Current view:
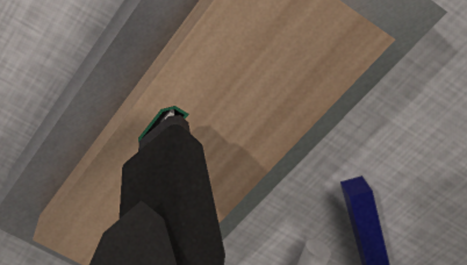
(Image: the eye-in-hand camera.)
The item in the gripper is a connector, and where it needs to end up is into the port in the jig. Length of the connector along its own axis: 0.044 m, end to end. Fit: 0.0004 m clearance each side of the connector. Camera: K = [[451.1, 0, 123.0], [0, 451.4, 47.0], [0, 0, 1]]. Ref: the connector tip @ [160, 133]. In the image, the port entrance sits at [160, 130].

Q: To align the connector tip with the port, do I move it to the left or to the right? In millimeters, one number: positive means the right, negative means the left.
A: 0.0

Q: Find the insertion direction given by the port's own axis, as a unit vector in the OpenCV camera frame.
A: [0.04, -0.38, 0.92]

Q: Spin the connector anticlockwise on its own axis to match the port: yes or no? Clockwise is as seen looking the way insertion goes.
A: Yes

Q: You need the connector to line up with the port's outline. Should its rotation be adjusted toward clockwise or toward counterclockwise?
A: It should be adjusted toward counterclockwise.

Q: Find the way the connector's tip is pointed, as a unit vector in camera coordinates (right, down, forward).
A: [0.04, -0.39, 0.92]

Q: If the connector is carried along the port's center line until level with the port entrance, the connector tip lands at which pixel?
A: [158, 112]

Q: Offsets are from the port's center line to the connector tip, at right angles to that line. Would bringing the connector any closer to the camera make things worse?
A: Yes

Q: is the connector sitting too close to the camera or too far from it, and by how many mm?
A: too close to the camera, 5.3 mm

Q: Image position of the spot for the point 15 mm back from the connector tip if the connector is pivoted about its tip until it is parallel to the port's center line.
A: [163, 173]
